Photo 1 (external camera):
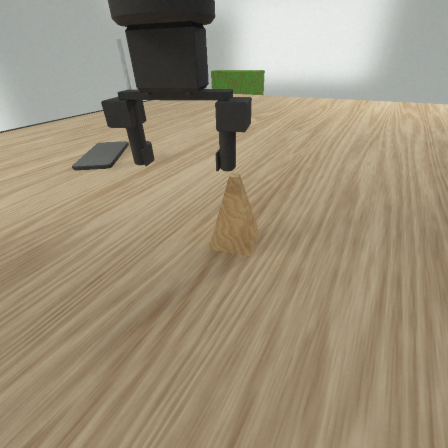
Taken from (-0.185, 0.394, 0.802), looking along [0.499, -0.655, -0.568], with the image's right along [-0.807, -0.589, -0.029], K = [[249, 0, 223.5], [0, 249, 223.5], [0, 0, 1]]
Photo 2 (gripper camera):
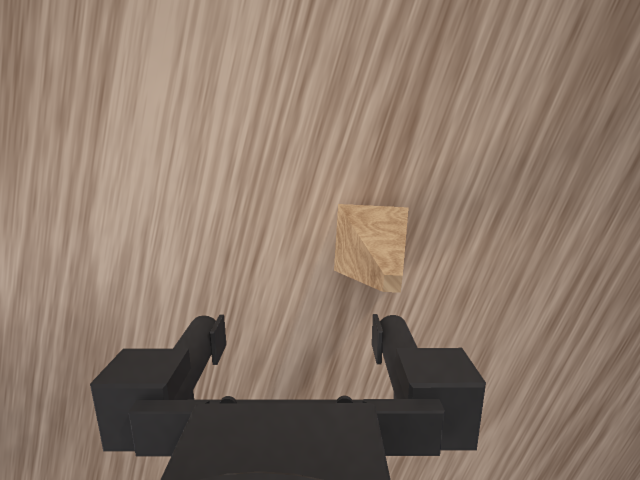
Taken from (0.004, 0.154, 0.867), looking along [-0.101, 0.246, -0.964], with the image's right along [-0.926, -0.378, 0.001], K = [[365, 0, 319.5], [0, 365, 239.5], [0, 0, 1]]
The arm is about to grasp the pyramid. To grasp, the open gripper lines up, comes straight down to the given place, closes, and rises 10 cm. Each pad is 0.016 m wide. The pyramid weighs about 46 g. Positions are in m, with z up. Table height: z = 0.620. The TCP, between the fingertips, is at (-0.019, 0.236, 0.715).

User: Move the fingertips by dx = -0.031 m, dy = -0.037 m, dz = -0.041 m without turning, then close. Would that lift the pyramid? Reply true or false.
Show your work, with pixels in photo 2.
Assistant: Open fingertips: (317, 256) and (439, 255)
Their height above the table: 0.053 m
Way in: clear.
The fingers overlap it by 0.028 m from their tips.
Width at the pads: 0.022 m
Once gripped, the pads press on it about 15° from head-on.
Weight: about 46 g
Center of mass: (375, 249), 0.005 m horizontally from the middle of where it's gripped
The pads can hold that.
Answer: true
